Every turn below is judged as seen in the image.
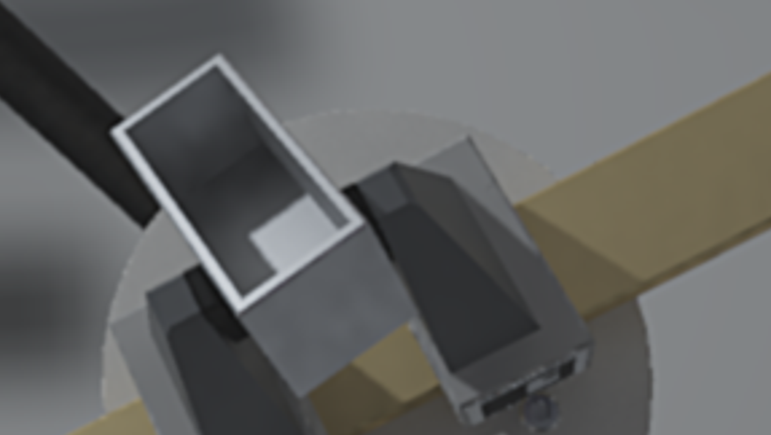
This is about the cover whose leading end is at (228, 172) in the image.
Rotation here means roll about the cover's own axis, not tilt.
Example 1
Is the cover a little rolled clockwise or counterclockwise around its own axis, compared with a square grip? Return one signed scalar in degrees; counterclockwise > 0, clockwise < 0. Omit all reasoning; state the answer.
9

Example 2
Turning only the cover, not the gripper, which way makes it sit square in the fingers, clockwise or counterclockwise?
clockwise
